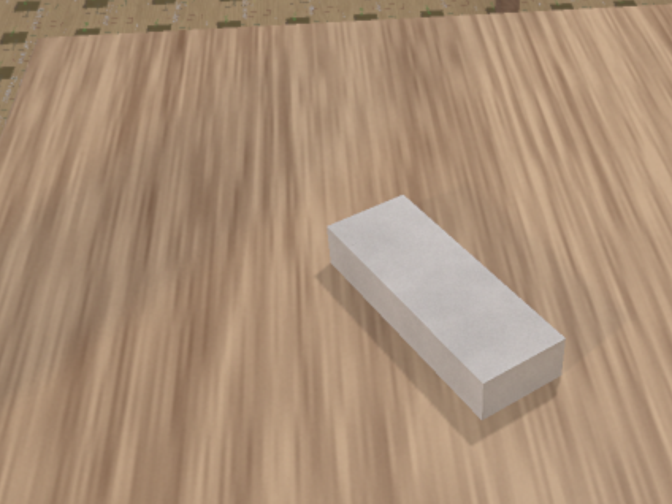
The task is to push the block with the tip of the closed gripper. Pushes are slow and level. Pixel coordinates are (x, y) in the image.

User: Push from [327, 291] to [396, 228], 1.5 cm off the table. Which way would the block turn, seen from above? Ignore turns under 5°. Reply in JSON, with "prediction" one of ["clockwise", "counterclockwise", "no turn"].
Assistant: {"prediction": "clockwise"}
